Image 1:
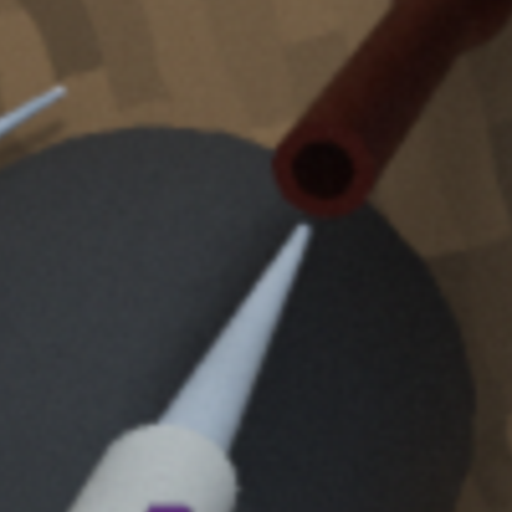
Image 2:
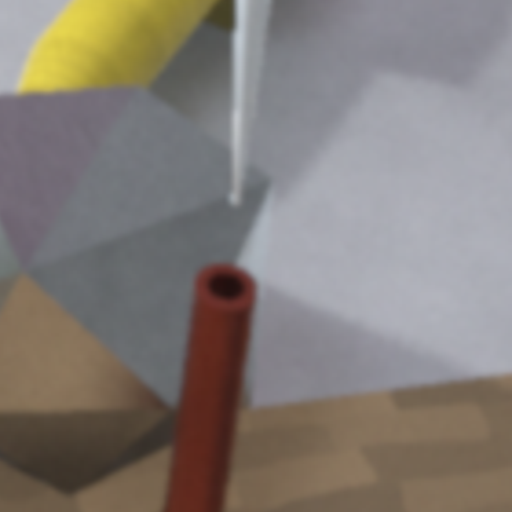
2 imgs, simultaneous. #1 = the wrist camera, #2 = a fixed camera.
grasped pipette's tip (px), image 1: (303,231)
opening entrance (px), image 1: (323,170)
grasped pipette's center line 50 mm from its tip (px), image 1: (181,461)
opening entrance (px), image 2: (226,286)
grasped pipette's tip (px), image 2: (236,202)
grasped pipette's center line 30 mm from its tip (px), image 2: (249,55)
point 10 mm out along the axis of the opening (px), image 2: (232,243)
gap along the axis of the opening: 17.0 mm
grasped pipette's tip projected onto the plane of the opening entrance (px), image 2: (226,276)
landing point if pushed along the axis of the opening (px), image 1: (345,171)
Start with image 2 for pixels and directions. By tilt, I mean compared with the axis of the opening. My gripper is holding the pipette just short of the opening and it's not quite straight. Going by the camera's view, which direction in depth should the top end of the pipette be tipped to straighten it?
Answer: Toward the camera
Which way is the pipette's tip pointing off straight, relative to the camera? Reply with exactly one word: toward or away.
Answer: toward
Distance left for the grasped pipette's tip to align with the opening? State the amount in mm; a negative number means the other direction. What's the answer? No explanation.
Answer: -0.2
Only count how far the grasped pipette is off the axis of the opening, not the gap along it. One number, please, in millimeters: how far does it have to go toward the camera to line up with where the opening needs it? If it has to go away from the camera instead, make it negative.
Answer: +2.2 mm
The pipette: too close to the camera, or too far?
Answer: Too far
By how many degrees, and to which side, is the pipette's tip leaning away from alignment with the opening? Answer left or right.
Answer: 2.5 degrees, right
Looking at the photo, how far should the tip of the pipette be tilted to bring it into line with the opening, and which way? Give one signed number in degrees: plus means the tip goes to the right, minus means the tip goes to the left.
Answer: -2.5°
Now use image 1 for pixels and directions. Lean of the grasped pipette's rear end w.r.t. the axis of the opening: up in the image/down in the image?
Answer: up
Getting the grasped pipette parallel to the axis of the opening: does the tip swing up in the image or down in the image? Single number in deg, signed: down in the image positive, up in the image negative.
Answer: -1.7
